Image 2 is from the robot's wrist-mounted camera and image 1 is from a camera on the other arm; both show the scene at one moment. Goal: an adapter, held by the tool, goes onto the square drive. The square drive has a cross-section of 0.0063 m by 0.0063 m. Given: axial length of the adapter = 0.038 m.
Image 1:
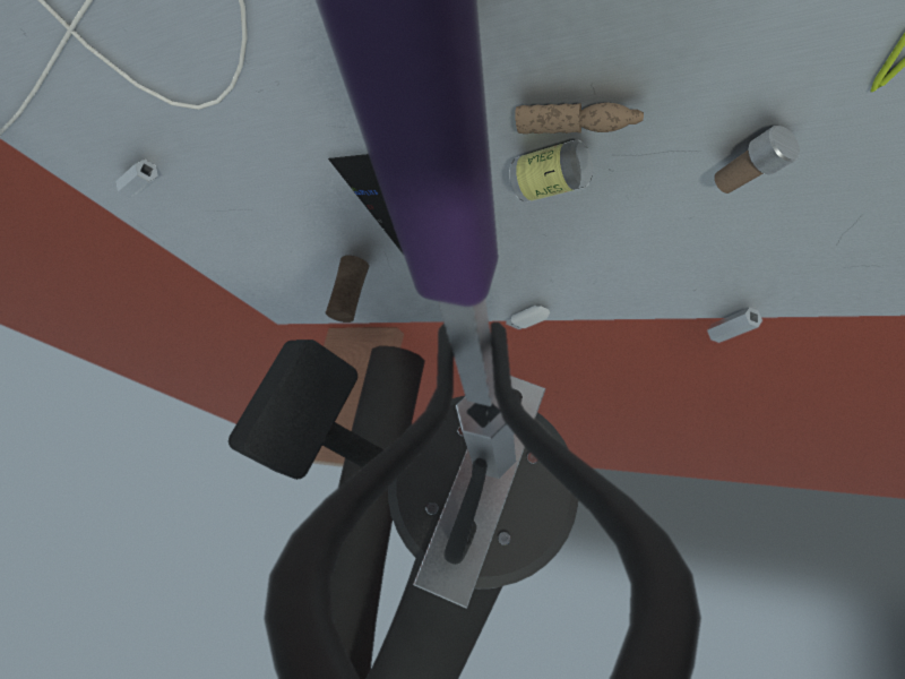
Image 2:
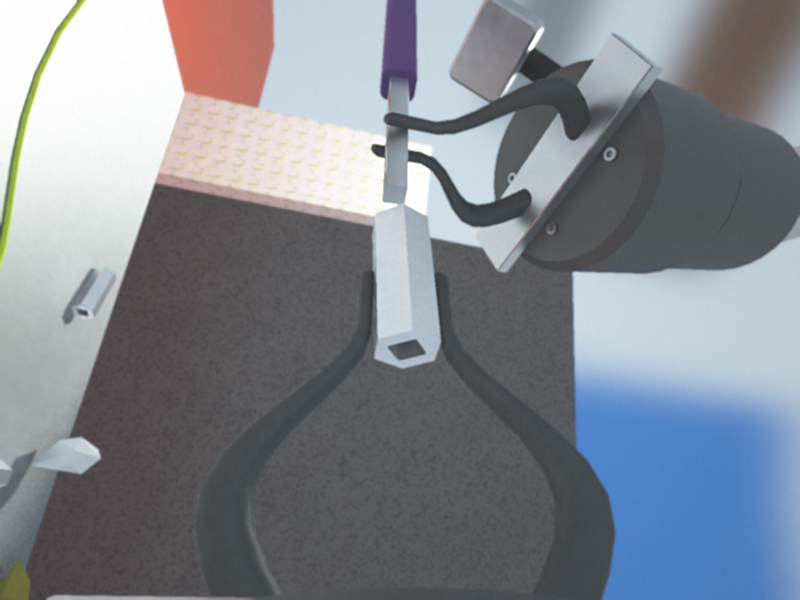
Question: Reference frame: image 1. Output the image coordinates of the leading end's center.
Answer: (483, 411)
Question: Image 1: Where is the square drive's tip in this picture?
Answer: (481, 391)
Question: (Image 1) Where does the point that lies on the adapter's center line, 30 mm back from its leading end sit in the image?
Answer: (491, 447)
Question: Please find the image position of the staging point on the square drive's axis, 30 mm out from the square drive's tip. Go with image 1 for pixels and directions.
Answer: (488, 426)
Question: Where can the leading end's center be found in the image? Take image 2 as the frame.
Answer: (399, 224)
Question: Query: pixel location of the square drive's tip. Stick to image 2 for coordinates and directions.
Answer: (394, 194)
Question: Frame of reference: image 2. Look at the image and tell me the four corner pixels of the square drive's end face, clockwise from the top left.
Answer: (384, 184), (408, 187), (404, 205), (381, 202)
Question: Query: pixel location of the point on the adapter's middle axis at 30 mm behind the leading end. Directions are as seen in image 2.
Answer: (405, 320)
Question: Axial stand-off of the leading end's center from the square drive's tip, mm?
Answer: 11.5 mm
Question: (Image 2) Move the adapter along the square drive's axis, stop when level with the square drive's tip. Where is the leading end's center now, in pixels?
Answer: (400, 195)
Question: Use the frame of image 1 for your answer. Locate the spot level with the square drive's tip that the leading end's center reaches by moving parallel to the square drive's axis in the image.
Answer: (480, 397)
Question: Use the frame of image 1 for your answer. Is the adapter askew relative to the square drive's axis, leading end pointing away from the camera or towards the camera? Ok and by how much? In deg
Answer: Away, 4 degrees
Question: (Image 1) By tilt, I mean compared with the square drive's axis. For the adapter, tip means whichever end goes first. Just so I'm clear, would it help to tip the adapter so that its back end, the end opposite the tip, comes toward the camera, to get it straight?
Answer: No
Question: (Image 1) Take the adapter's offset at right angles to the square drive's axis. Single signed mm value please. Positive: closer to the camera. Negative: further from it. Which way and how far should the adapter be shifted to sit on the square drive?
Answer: -1.4
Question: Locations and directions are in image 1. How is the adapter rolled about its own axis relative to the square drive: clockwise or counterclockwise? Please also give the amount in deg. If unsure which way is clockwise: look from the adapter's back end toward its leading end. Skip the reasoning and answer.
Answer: Counterclockwise, 31 degrees
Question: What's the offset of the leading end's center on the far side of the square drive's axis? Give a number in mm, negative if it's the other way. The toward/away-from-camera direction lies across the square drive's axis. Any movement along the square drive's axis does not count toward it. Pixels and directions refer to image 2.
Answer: 0.2
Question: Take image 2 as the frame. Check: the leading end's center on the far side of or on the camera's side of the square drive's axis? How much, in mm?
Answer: Far side, 0.2 mm
